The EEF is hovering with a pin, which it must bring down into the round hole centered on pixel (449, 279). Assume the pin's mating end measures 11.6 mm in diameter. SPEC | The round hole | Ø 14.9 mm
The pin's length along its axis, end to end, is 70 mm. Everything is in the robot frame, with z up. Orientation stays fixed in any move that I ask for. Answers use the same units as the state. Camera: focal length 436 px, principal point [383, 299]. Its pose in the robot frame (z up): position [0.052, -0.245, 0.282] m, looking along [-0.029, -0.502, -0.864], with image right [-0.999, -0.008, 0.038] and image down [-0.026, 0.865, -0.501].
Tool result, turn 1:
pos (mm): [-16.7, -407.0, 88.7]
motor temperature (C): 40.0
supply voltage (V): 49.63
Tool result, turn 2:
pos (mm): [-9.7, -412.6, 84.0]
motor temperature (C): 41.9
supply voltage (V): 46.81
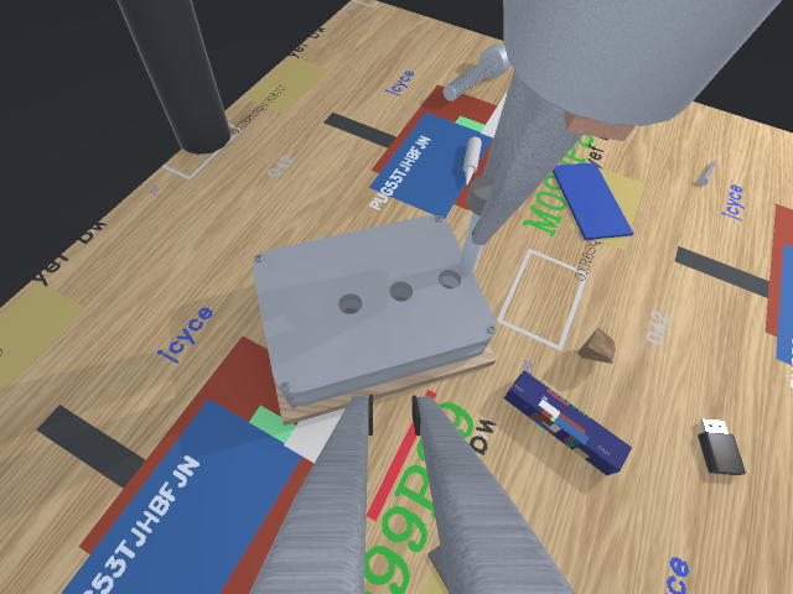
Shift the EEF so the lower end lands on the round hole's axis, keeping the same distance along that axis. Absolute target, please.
[2.0, -404.4, 84.0]

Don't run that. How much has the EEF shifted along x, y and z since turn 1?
[7.0, -5.6, -4.7]

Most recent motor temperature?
41.9 C

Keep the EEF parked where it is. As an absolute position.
[-9.7, -412.6, 84.0]
